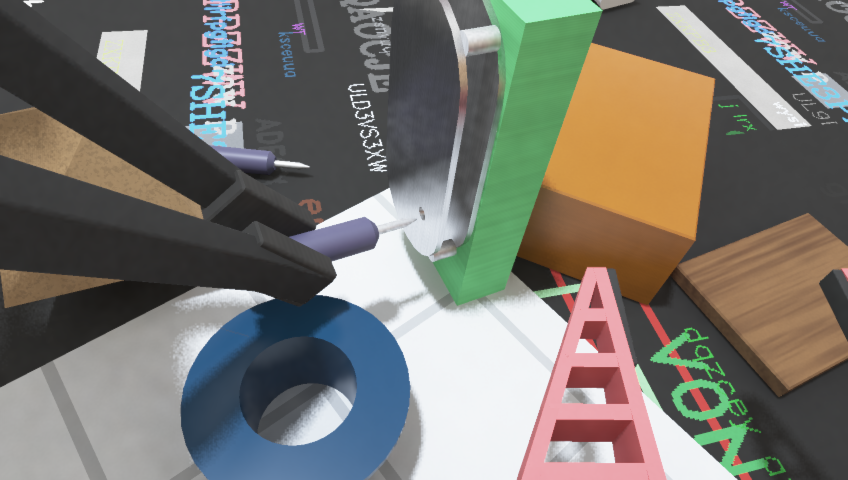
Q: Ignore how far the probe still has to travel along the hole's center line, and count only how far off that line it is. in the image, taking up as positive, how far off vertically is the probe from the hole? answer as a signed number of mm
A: -1.0 mm

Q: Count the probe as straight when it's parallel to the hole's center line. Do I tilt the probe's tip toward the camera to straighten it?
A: Yes.

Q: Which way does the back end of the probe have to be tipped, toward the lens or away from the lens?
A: Away from the lens

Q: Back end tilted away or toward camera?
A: toward
